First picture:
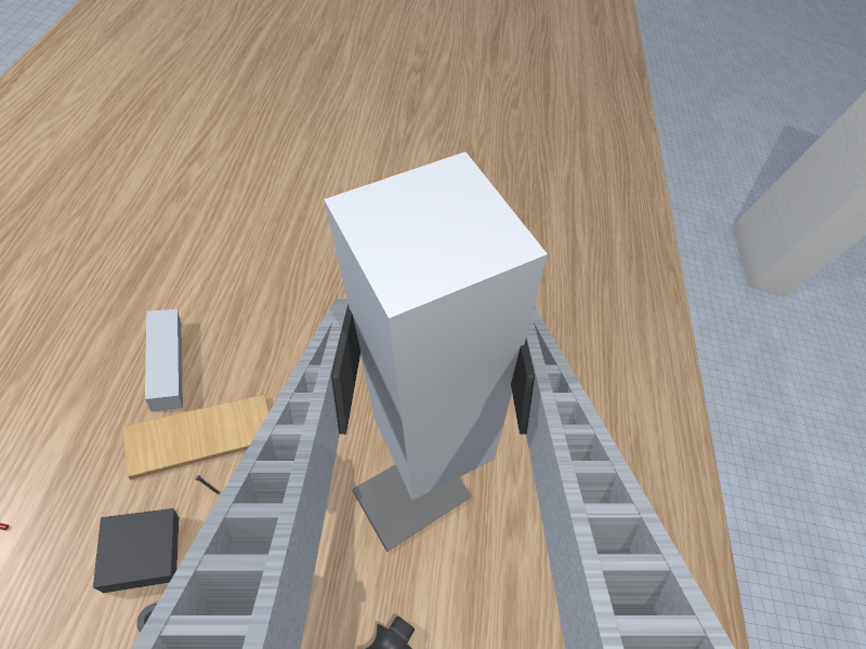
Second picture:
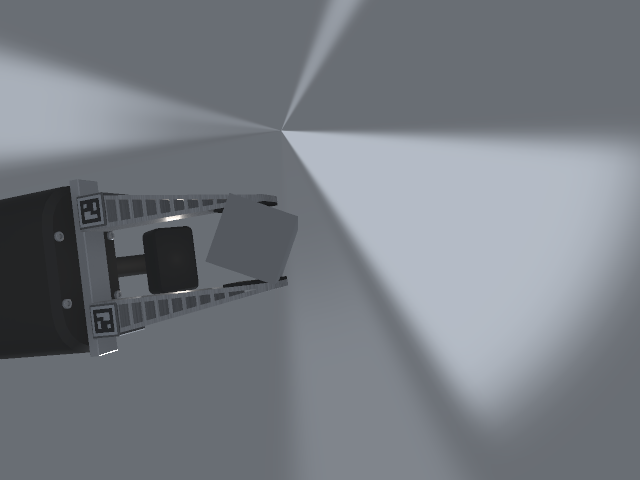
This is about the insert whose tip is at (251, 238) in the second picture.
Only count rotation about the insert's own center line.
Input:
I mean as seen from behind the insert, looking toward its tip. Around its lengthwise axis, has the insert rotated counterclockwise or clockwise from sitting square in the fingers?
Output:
Counterclockwise
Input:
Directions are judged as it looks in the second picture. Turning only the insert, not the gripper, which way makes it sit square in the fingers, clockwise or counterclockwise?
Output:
Counterclockwise
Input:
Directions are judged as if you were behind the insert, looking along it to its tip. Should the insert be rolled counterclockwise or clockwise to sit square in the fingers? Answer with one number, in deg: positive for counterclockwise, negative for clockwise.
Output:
-26
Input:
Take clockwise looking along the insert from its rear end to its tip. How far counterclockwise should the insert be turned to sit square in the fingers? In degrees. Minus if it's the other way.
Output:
-26
